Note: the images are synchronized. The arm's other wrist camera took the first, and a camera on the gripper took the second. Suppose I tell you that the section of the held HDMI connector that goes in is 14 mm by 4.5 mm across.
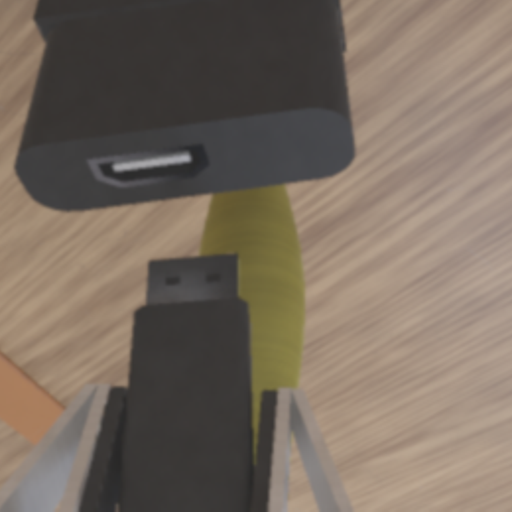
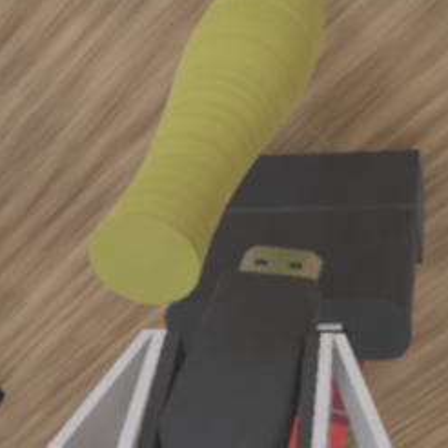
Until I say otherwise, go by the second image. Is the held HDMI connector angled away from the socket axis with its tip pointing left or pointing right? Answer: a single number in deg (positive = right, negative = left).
1
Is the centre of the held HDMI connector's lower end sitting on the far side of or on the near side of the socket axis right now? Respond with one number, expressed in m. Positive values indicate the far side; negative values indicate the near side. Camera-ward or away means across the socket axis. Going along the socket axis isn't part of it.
-0.0193
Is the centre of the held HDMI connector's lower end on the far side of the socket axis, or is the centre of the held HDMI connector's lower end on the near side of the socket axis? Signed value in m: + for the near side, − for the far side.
0.0193
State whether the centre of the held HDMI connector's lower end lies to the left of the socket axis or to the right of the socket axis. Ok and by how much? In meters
Left, 0.0085 m
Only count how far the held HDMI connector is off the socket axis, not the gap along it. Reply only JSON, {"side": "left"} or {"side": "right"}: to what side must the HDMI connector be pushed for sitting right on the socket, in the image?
{"side": "right"}
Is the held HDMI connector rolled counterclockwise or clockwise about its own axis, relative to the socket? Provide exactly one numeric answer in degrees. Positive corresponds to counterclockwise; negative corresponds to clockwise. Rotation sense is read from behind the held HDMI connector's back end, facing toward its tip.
-8
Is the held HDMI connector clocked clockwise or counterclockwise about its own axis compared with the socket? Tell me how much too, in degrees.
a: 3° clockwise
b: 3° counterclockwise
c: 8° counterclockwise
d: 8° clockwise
d
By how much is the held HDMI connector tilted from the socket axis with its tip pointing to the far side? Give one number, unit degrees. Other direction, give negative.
1
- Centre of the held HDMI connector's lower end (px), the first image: x=194, y=262
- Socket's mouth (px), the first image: x=151, y=167
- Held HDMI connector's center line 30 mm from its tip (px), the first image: x=189, y=461
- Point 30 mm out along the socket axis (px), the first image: x=130, y=367
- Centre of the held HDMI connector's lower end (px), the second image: x=284, y=257
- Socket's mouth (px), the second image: x=312, y=330
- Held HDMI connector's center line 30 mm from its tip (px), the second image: x=237, y=398
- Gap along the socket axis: 0.0032 m
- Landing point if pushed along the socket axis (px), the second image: x=287, y=245
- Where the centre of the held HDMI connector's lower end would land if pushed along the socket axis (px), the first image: x=195, y=245
